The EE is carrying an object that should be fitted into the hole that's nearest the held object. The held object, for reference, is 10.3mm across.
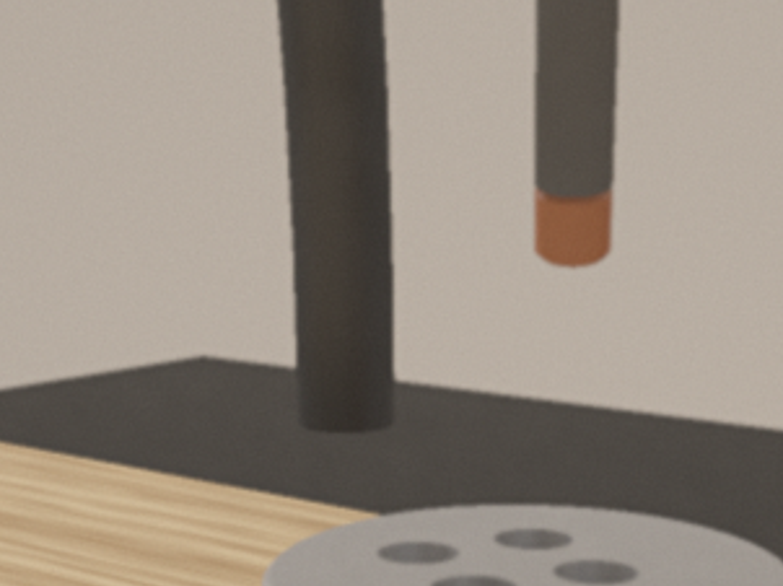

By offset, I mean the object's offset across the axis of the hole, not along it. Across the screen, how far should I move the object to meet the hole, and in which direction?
4 mm to the left
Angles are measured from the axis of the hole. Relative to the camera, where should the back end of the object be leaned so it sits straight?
Away from the camera
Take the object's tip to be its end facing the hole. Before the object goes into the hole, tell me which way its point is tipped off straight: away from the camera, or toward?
Away
